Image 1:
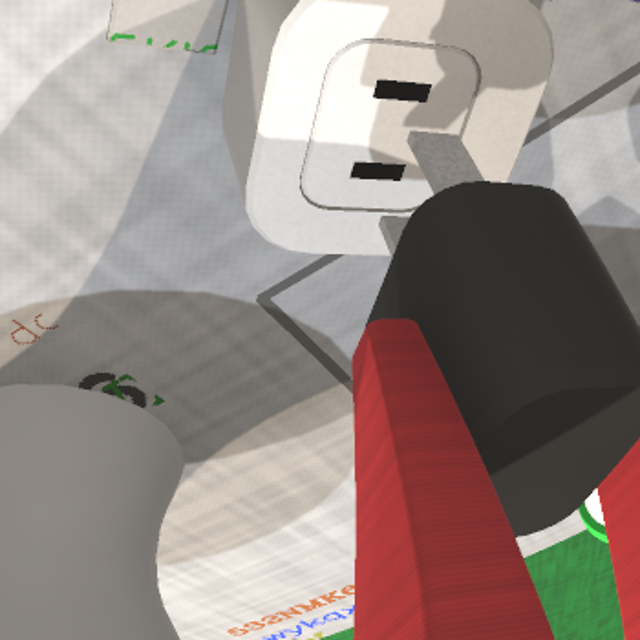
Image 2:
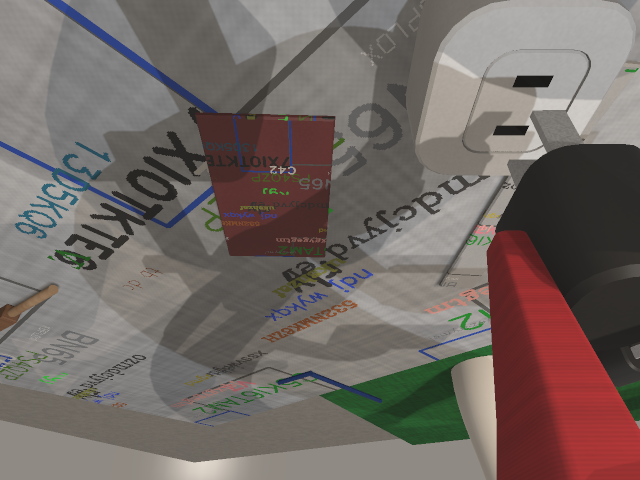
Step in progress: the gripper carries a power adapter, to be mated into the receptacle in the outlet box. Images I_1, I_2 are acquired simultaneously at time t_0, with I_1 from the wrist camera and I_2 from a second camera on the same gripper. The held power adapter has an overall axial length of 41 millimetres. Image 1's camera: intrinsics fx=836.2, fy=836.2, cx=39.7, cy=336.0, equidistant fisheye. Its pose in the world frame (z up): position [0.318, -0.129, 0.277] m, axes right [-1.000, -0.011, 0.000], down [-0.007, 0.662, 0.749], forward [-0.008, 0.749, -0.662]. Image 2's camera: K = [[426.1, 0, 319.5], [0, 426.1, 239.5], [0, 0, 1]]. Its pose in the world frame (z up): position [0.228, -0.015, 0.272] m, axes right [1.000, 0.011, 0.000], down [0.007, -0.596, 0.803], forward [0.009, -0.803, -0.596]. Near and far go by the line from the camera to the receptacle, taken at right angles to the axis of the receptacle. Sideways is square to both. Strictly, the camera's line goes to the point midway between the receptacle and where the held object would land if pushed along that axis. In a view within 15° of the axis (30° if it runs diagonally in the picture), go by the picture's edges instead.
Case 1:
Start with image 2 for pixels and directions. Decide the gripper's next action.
It's lined up and straight, so slide it straight in.
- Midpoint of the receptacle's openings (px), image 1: (390, 132)
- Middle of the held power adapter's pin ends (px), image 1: (416, 179)
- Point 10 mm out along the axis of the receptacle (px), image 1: (415, 180)
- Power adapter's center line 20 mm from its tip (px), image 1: (473, 300)
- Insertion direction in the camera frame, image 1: [0.00, -0.75, 0.66]
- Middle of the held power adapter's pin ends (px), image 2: (533, 137)
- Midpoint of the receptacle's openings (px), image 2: (521, 107)
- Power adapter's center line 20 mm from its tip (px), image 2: (567, 211)
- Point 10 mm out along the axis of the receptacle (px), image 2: (534, 137)
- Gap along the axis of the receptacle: 9.9 mm
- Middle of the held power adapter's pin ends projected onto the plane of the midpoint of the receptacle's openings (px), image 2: (520, 108)
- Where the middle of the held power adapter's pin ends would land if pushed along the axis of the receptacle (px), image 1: (391, 131)
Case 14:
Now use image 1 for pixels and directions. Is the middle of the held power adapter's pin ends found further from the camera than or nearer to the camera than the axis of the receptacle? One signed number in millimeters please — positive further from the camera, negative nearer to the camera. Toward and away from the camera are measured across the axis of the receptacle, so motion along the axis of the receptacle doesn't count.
-0.1
